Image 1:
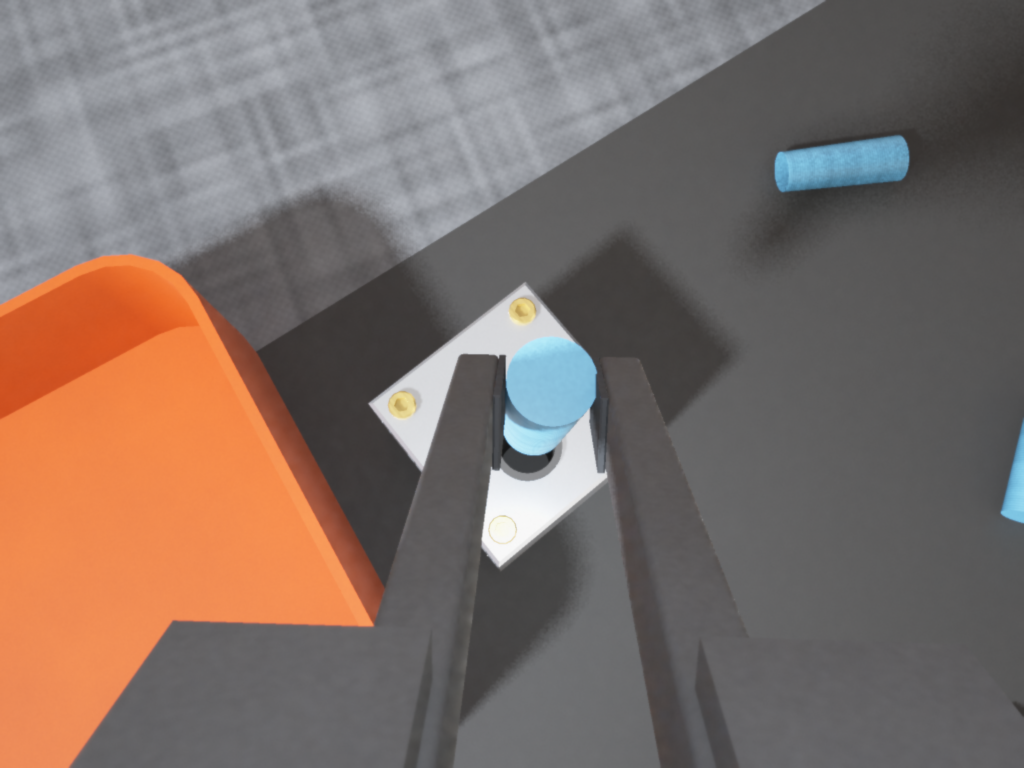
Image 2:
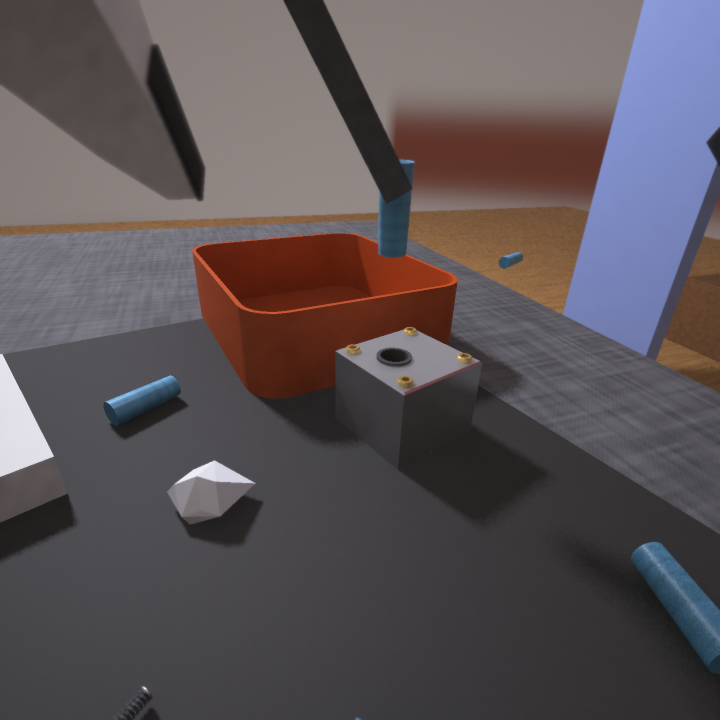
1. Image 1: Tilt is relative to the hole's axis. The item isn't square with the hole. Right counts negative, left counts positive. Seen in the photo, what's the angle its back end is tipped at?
-2.8°

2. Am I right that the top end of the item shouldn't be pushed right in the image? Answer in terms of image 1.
Yes

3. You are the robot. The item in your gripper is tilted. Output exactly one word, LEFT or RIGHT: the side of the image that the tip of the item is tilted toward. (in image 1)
LEFT

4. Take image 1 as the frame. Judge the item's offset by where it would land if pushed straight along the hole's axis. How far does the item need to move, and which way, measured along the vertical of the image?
3.6 mm toward the top

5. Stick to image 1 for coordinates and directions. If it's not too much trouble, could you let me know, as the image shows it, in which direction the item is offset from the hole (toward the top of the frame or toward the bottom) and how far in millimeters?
Toward the bottom of the frame, 3.6 mm
